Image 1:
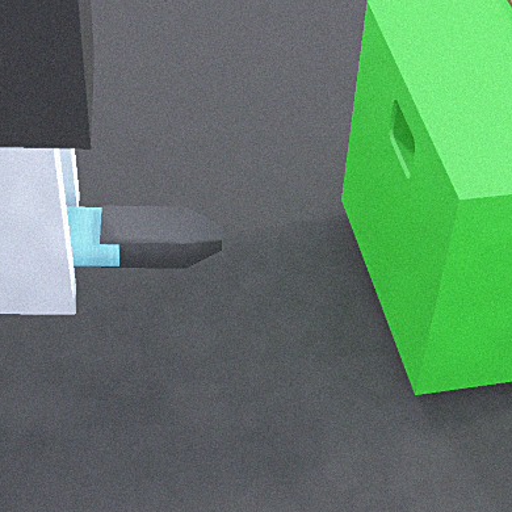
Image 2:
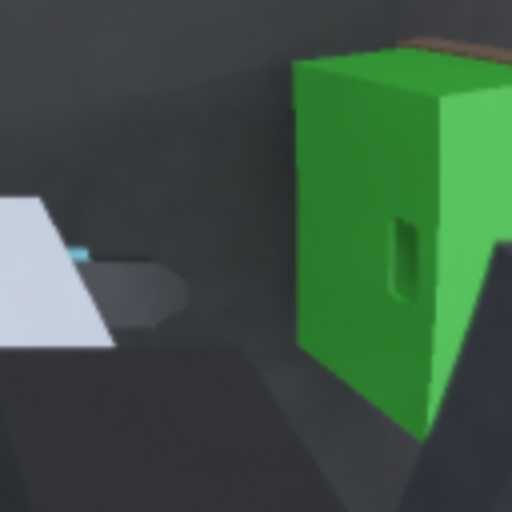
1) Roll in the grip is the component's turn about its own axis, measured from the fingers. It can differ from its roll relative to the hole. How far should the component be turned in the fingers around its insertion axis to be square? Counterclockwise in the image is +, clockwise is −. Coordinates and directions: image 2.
-20°
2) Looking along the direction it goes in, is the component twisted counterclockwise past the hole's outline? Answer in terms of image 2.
Yes.
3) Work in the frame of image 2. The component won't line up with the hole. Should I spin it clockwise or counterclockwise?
Spin it 8° clockwise.
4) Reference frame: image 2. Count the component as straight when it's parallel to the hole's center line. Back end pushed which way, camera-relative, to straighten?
Away from the camera.
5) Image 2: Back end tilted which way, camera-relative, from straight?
Toward the camera.
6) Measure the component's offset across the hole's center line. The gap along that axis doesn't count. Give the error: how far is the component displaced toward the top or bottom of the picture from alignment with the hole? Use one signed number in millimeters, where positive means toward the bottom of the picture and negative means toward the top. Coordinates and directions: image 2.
-1.8 mm
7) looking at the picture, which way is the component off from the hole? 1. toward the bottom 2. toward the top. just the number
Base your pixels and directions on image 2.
2
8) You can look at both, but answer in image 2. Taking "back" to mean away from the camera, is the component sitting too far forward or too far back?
too far back
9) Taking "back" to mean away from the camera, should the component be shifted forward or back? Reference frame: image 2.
forward
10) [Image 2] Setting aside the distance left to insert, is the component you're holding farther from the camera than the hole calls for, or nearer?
Farther
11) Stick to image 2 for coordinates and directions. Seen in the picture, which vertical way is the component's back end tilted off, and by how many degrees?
Up, 8°
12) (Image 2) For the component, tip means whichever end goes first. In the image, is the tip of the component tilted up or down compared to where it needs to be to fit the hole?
down
